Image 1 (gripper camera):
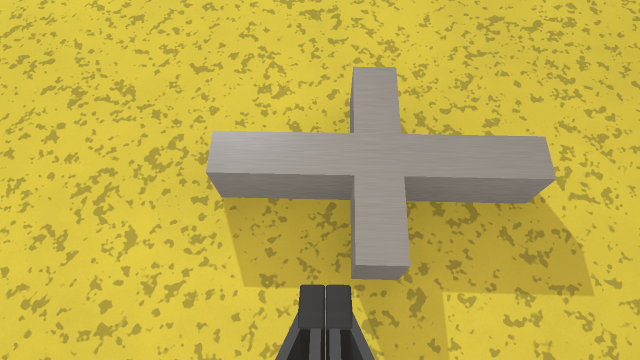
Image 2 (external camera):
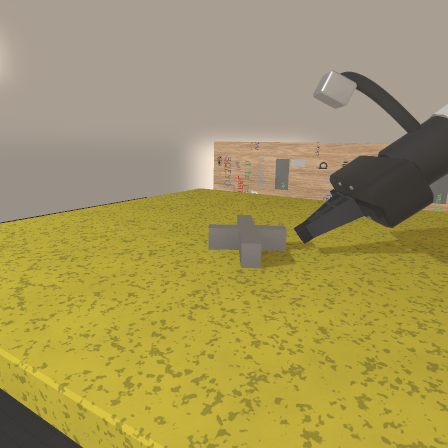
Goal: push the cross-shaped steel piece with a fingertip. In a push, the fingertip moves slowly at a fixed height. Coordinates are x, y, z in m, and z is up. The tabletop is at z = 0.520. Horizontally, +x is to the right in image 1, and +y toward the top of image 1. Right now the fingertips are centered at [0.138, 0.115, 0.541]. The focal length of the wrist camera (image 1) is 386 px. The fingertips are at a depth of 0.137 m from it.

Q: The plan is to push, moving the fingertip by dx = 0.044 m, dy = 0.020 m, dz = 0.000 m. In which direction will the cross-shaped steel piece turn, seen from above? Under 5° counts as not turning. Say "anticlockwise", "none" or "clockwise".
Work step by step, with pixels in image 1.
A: The push goes from [325, 301] to [442, 245].
In image 1, it goes mostly right.
The center of mass is at [374, 168]. Projected to the push's height, it's at [376, 159].
The push's line passes below the center of mass.
Pushing right, below the center of mass, turns it counterclockwise.
Answer: anticlockwise
